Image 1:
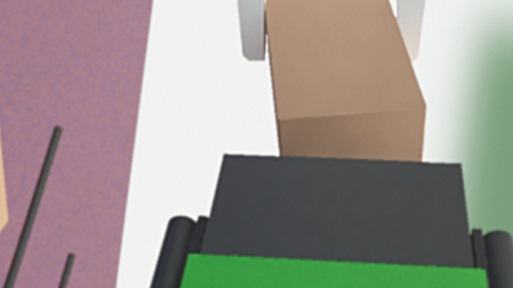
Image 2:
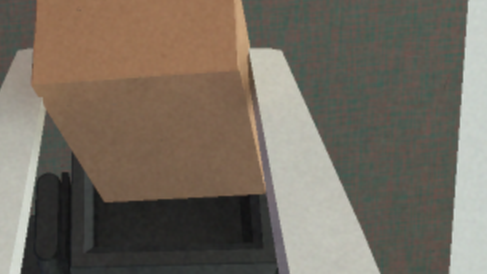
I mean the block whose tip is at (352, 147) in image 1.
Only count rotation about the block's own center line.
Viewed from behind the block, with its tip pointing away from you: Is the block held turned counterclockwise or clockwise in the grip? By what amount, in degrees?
0°
